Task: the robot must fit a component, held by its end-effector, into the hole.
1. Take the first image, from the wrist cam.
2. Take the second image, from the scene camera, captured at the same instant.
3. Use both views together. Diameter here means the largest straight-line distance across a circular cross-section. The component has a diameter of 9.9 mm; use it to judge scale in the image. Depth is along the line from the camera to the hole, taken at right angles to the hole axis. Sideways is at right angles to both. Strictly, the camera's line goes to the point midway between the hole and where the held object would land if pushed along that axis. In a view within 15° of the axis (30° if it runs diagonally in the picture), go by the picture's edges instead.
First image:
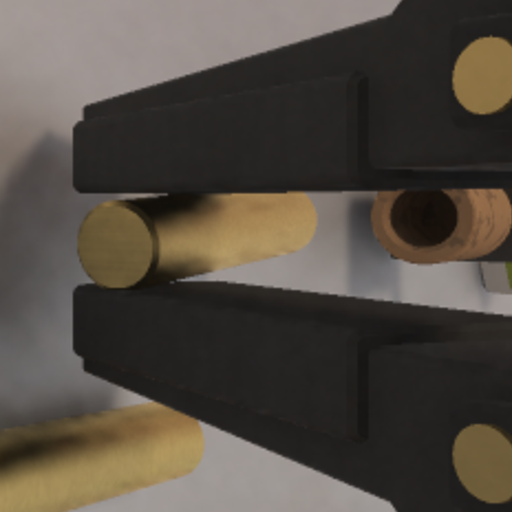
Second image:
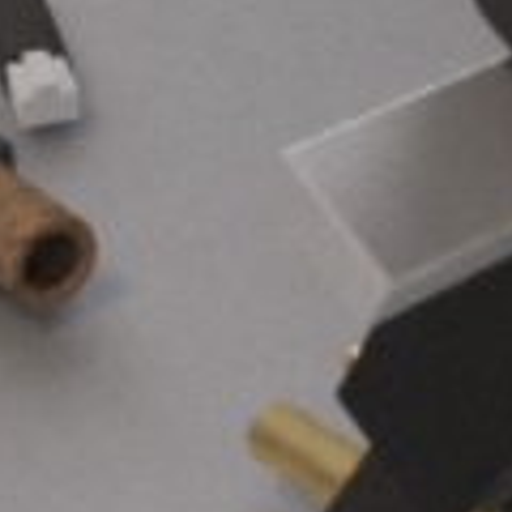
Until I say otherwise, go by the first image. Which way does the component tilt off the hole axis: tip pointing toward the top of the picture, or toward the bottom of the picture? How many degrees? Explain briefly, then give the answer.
Tip at [281, 218]
30 mm back along its center line: [182, 235]
If it were straight, that would be at [176, 221]
The difference has a component of 14.6 px toward the bottom of the picture
At about 8.47 px/mm, that's 14.6 / 8.47 = 1.7 mm
Its rear end leans asin(1.7 / 30) = 3° that way, so its tip points toward the top of the picture
Final answer: 3° up
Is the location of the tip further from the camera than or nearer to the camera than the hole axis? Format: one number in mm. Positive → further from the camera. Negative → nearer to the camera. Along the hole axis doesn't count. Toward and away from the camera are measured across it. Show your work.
The first image: tip at [281, 218], hole at [421, 216]
The second image: tip at [268, 428], hole at [55, 263]
Let g be the gap along the axis, d the offset away from the first image's camera, and s the offset downward in the first image
s ≈ -0.2 mm
In the first image it looks 17.1 mm out along the axis: 0.27 g + 0.96 d = 17.1
In the second image it looks 40.2 mm out along the axis: 0.69 g + 0.59 d + 0.42 s = 40.2
Solving: g = 56.8 mm, d = 1.8 mm
Final answer: 1.8
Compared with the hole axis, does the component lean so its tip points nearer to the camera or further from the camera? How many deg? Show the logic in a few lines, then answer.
Tip at [281, 218]
30 mm back along its center line: [182, 235]
If it were straight, that would be at [176, 221]
The difference has a component of 5.3 px nearer to the camera
At about 7.87 px/mm, that's 5.3 / 7.87 = 0.7 mm
Its rear end leans asin(0.7 / 30) = 1° that way, so its tip points further from the camera
Final answer: 1° further
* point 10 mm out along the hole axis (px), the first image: [403, 217]
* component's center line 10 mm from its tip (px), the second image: [313, 456]
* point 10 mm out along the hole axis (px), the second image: [89, 288]
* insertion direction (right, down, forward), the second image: [-0.68, -0.41, 0.61]
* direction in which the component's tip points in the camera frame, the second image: [-0.72, -0.37, 0.59]
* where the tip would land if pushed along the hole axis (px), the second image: [55, 272]
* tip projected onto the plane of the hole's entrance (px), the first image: [411, 216]
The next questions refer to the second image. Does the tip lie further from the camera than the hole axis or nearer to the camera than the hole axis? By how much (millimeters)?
1.3 mm further
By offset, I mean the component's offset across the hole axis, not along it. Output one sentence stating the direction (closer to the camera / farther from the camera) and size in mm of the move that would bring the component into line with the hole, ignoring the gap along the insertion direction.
Move it 1.3 mm closer to the camera.
